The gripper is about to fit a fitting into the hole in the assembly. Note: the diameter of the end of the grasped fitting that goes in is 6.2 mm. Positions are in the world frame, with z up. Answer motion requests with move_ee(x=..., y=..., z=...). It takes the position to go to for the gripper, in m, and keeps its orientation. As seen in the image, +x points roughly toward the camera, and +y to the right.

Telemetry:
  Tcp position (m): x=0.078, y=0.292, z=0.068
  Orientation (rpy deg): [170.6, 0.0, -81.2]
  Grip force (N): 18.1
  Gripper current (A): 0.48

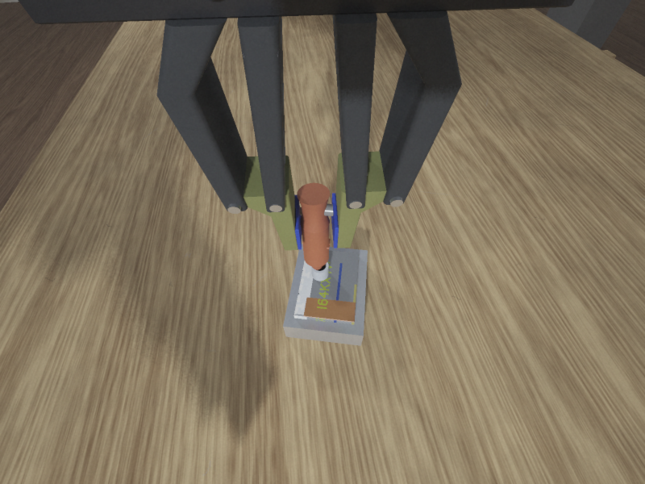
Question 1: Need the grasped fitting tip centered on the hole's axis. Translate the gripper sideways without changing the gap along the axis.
move_ee(x=0.074, y=0.293, z=0.068)

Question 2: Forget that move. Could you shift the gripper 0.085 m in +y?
move_ee(x=0.078, y=0.377, z=0.068)
